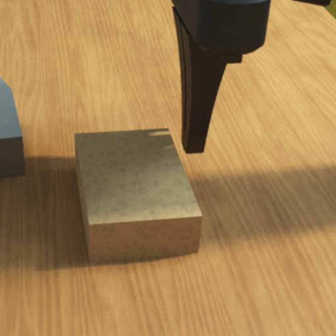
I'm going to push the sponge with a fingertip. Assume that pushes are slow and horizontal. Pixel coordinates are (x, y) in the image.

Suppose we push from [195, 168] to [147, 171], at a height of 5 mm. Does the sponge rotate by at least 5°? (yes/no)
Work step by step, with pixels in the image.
In the image, it goes mostly left.
The center of mass is at [132, 189]. Projected to the push's height, it's at [132, 200].
The push's line passes above the center of mass.
Pushing left, above the center of mass, turns it counterclockwise.
Answer: yes
